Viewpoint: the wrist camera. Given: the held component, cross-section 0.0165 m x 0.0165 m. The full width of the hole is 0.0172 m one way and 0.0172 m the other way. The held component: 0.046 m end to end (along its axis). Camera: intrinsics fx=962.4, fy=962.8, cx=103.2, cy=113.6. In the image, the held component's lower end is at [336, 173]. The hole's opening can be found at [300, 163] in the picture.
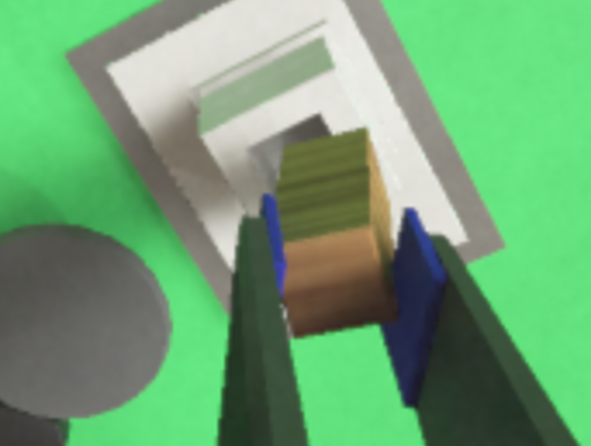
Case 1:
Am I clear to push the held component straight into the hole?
Not yet. Tilt the held component's rear end 7° to the right and 5° further from the camera, pivoting on its tip. Turn it 11° anticlockwise, as seen from its rear end. Shift the held component 0.0064 m to the left and 0.0014 m further from the camera. Then guide it straight in.

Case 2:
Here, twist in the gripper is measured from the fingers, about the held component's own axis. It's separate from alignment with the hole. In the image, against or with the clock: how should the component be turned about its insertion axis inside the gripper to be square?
with the clock

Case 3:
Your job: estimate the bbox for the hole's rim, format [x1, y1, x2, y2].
[244, 111, 357, 213]

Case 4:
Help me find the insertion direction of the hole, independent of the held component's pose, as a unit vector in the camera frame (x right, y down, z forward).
[0.09, -0.37, 0.92]

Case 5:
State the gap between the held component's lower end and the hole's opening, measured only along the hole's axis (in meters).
0.0111 m

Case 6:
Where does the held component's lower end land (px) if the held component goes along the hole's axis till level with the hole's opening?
[330, 150]

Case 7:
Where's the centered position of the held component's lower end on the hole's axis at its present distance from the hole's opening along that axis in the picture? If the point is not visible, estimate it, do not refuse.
[306, 187]
